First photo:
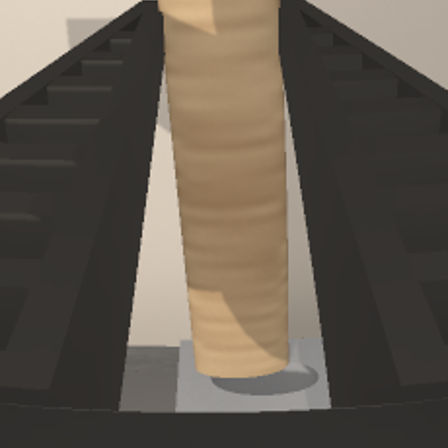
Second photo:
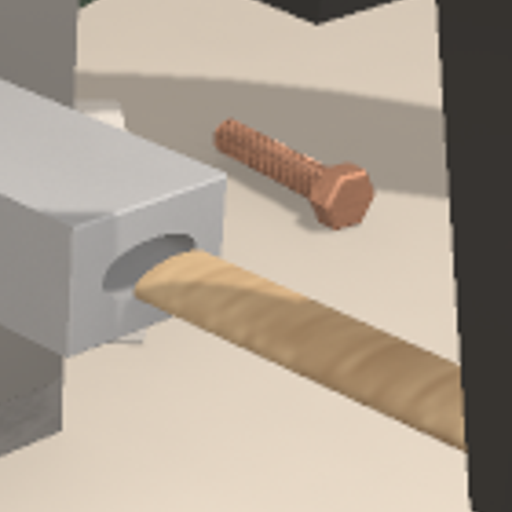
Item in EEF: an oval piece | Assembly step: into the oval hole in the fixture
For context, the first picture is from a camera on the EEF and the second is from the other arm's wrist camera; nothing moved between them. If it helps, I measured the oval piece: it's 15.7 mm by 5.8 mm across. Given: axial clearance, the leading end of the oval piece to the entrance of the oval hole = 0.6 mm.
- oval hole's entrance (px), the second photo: (150, 265)
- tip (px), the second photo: (172, 275)
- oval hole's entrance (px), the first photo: (265, 377)

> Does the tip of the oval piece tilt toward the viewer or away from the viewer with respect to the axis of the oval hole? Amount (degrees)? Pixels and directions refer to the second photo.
toward, 4°
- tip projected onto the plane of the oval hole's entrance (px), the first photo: (241, 368)
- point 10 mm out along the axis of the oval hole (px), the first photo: (267, 337)
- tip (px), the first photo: (242, 365)

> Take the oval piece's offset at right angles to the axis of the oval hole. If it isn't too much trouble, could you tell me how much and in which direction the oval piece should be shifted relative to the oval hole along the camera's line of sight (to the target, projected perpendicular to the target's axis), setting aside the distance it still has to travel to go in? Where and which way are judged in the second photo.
5 mm toward the camera

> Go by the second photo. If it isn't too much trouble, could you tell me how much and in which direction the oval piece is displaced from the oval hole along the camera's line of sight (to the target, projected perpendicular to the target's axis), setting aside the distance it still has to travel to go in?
5 mm away from the camera
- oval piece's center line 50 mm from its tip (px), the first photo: (226, 105)
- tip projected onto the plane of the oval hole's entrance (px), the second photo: (169, 273)

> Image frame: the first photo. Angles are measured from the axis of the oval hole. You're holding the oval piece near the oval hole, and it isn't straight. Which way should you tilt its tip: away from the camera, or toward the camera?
away

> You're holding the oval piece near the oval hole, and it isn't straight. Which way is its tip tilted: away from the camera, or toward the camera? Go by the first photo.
toward
